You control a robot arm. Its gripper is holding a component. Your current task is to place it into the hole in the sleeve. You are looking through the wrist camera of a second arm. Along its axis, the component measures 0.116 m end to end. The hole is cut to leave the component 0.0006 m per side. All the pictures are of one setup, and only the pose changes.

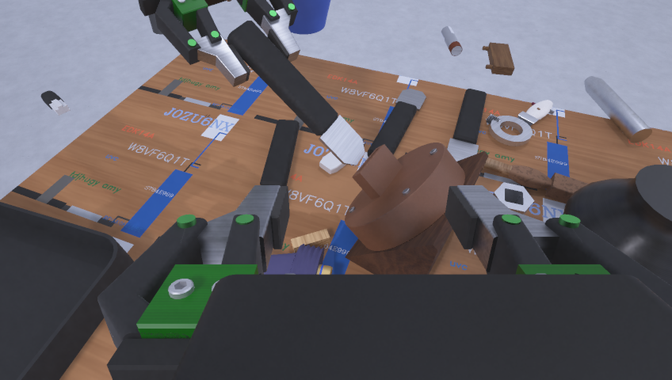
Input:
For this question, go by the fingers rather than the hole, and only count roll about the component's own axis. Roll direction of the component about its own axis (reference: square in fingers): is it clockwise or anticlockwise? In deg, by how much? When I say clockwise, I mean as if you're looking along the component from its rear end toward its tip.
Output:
10 deg anticlockwise

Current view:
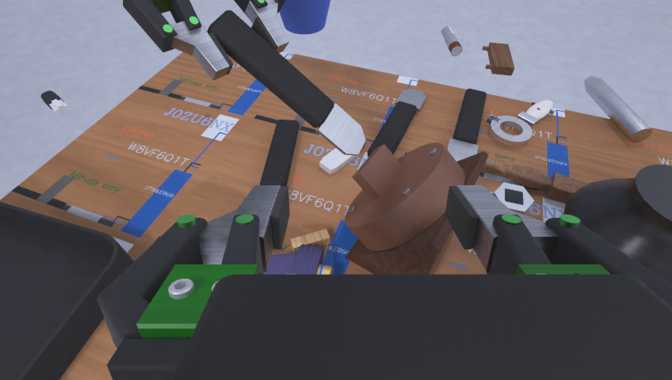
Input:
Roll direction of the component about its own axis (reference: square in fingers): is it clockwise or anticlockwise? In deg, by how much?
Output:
6 deg anticlockwise

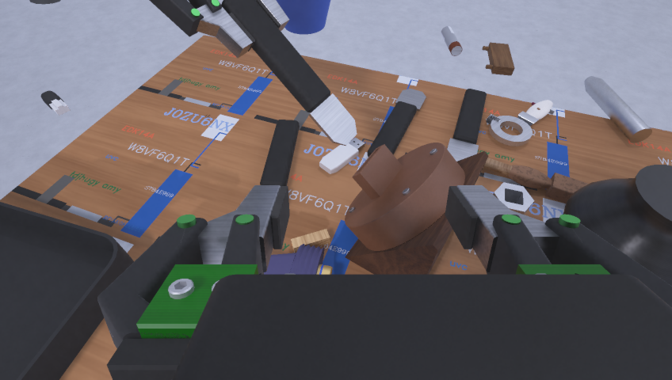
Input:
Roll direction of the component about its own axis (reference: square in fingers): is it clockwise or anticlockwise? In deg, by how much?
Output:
0 deg

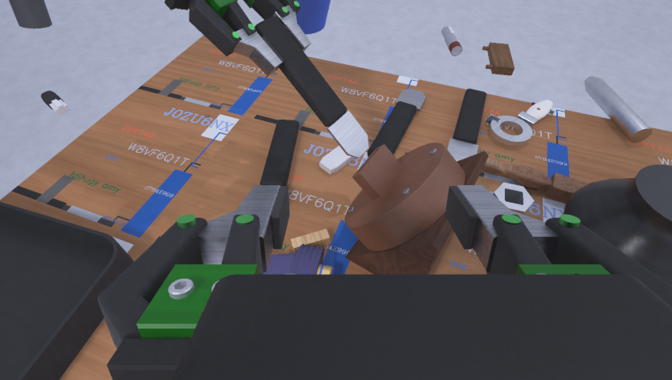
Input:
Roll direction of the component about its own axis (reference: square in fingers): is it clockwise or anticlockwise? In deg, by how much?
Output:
6 deg clockwise

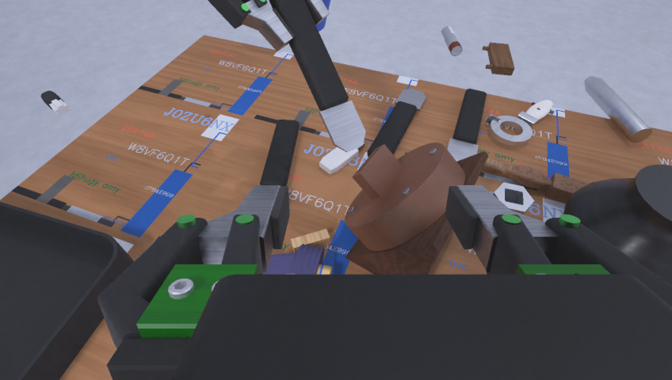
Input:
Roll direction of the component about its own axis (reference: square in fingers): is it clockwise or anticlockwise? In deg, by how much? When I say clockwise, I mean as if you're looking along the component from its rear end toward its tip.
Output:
10 deg clockwise
